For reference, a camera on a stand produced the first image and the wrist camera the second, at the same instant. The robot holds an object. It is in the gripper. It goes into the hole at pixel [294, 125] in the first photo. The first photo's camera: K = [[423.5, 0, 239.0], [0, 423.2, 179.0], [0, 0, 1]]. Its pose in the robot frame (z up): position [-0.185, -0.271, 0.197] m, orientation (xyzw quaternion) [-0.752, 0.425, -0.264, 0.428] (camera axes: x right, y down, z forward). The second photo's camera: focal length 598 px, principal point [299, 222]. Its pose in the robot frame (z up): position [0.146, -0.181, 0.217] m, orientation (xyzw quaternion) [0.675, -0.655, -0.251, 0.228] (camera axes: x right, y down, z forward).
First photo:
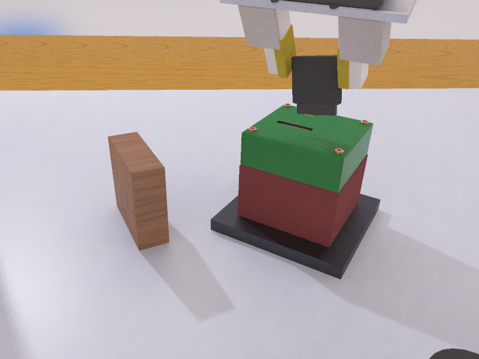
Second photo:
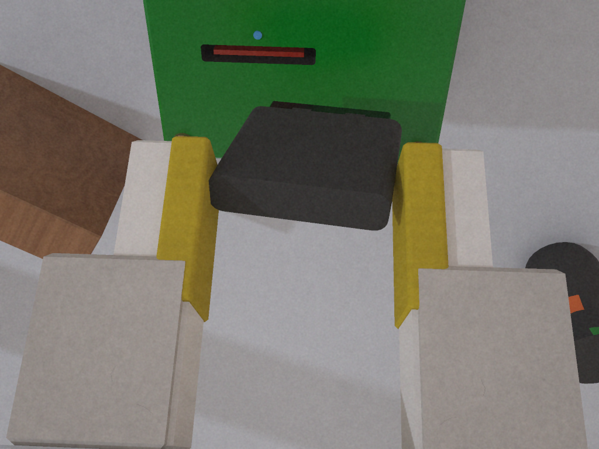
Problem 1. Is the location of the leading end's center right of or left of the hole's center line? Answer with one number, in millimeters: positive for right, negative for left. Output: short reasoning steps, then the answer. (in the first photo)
Leading end at [316, 114], hole at [294, 125]
Gap along the axis ≈ 15.0 mm
Pushed straight in, it lands at [313, 134]
Its miss has a component of 20.3 px right
Scale that way ≈ 1.42 px/mm
Offset = 20.3 / 1.42 = 14.3 mm
Answer: 14.3
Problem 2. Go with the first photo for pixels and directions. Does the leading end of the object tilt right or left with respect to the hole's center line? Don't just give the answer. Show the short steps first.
Leading end at [316, 114]
30 mm back along its center line: [316, 68]
If it were straight, that would be at [322, 69]
The difference has a component of 5.9 px left
At about 1.57 px/mm, that's 5.9 / 1.57 = 3.8 mm
Its rear end leans asin(3.8 / 30) = 7° that way, so its leading end points right
Answer: right
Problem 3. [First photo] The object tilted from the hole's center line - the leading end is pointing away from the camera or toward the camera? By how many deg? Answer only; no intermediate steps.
toward, 7°
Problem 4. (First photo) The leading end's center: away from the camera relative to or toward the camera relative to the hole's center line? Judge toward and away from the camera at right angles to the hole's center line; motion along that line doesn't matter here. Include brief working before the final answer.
The first photo: leading end at [316, 114], hole at [294, 125]
The second photo: leading end at [330, 114], hole at [258, 54]
Let g be the gap along the axis, d the offset away from the first photo's camera, and s the offset to the right in the first photo
s ≈ 14.2 mm
In the first photo it looks 9.0 mm out along the axis: 0.93 g + 0.37 d - 0.01 s = 9.0
In the second photo it looks 8.7 mm out along the axis: 0.42 g - 0.76 d - 0.5 s = 8.7
Solving: g = 14.8 mm, d = -12.6 mm
Answer: toward
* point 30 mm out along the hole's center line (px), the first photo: [298, 85]
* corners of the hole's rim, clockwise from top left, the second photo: [200, 44], [316, 48], [315, 65], [202, 61]
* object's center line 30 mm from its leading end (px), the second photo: [304, 180]
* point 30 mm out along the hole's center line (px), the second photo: [244, 117]
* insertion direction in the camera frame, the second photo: [0.04, -0.64, 0.77]
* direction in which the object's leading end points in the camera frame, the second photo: [0.20, -0.56, 0.80]
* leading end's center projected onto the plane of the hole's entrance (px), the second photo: [330, 84]
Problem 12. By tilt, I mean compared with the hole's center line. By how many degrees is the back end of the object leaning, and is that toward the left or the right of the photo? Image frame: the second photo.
10°, toward the left.
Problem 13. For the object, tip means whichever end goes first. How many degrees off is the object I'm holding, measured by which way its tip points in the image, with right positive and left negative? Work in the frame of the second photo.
10°
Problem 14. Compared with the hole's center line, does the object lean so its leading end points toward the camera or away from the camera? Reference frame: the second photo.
away
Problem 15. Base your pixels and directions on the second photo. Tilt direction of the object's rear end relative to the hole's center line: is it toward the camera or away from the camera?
toward
